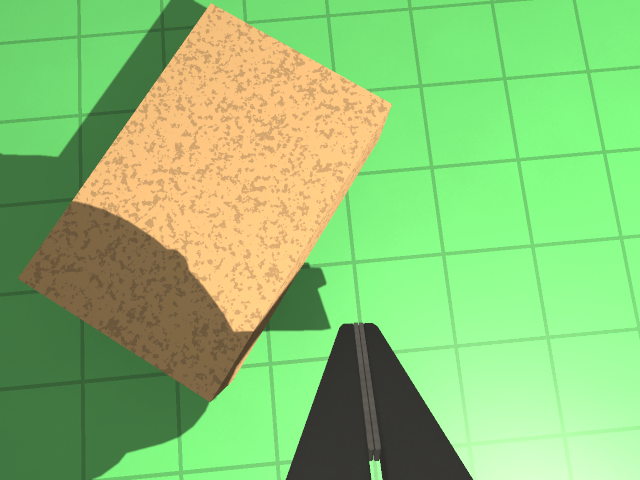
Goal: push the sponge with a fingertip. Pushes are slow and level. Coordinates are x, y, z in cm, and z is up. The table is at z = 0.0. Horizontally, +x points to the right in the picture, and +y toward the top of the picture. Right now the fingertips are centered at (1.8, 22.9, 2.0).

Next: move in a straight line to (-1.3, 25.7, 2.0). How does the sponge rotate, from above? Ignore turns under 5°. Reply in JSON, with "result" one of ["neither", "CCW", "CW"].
{"result": "neither"}

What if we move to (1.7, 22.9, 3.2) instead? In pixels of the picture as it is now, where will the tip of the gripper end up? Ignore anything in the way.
(358, 331)

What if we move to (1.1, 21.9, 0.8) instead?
(330, 360)
